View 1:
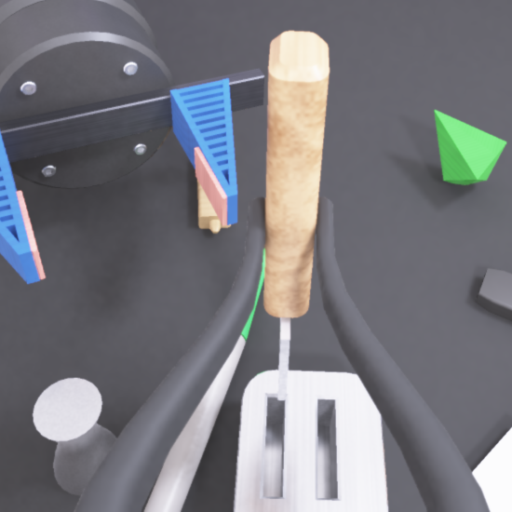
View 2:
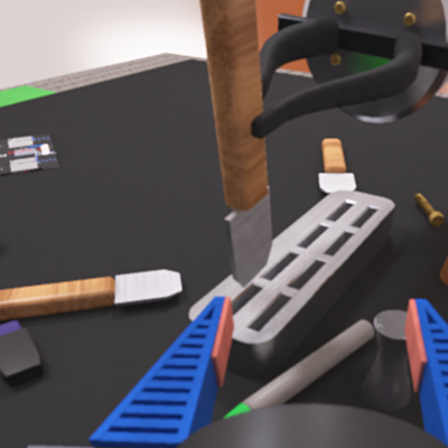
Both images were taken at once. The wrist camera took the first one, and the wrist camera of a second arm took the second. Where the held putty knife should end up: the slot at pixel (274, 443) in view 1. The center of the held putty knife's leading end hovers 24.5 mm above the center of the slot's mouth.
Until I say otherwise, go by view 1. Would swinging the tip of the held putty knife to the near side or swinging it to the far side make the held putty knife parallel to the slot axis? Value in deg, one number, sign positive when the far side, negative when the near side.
6
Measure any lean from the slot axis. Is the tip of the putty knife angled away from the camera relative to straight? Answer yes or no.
no
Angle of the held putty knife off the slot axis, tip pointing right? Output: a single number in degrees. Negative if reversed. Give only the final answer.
1
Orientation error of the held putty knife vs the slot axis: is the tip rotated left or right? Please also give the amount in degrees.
Right, 1°
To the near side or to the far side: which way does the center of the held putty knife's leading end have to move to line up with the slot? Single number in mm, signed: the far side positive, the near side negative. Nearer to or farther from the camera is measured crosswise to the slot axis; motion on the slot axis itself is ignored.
-11
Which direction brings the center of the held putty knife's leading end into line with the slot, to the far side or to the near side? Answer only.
Near side
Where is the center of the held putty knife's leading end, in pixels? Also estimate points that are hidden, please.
(282, 373)
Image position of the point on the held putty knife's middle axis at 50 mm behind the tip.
(288, 255)
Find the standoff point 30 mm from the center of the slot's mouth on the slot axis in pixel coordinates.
(279, 398)
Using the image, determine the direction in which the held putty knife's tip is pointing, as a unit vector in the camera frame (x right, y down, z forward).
[-0.05, 0.76, 0.65]
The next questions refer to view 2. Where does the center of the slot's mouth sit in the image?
(270, 310)
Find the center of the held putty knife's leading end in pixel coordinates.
(254, 275)
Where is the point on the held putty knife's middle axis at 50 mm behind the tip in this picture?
(243, 163)
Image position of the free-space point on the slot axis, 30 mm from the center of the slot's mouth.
(269, 253)
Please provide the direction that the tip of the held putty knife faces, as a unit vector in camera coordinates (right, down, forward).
[0.03, 0.72, 0.69]
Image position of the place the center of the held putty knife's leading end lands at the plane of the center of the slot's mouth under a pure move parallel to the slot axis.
(256, 321)
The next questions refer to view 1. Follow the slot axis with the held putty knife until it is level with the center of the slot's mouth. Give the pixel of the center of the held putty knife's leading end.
(278, 410)
